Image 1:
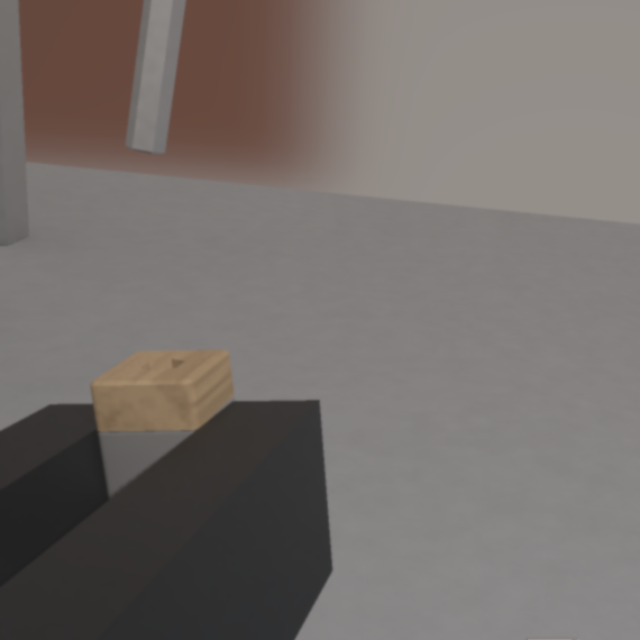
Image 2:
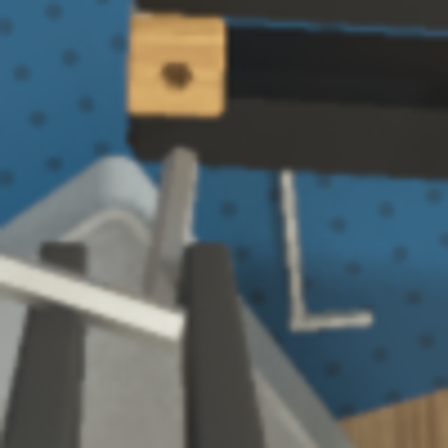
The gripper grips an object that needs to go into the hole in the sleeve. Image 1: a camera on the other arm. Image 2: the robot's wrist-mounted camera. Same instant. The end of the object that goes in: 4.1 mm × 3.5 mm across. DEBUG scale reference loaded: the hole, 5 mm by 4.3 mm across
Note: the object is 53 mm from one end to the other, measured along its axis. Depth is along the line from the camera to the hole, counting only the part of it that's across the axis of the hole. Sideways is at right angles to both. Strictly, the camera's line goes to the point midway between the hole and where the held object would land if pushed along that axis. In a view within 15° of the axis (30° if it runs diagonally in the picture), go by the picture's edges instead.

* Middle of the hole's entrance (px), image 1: (162, 364)
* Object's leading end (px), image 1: (144, 150)
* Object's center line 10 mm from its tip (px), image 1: (157, 59)
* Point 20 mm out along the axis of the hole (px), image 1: (138, 195)
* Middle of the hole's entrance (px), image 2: (175, 76)
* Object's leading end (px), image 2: (181, 163)
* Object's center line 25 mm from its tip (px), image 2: (171, 231)
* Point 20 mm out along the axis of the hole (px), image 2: (175, 153)
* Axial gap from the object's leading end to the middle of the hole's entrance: 25.0 mm
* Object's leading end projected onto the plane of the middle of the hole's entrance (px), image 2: (180, 65)
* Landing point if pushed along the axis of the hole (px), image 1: (174, 365)
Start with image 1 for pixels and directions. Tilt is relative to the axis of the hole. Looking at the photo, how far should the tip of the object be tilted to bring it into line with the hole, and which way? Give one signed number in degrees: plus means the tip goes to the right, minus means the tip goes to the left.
14°
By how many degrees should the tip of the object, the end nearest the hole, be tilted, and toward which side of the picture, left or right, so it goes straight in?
14° to the right
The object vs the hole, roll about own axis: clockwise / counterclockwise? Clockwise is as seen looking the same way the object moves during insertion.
Clockwise
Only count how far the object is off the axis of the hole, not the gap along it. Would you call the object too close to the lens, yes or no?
Yes
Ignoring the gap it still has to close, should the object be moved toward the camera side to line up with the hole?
No
